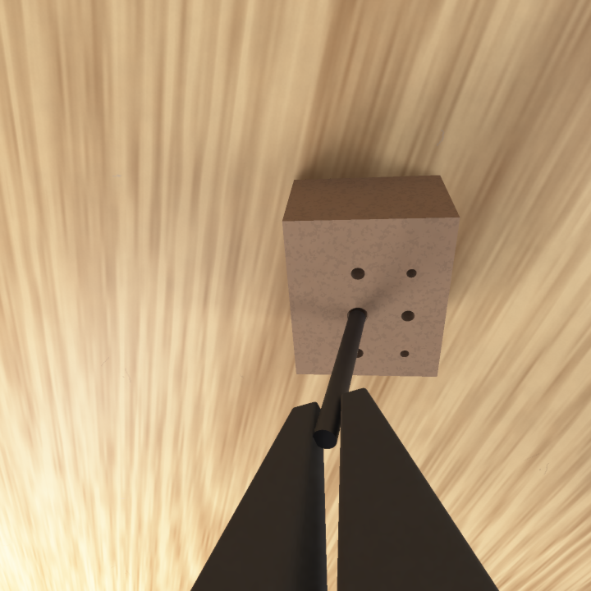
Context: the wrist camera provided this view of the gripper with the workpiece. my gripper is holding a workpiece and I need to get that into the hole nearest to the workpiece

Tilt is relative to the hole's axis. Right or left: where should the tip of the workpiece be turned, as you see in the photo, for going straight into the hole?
left
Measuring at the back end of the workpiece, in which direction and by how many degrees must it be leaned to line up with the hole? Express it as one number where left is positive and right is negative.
-8°
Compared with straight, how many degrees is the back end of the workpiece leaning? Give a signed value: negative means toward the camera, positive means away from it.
-8°
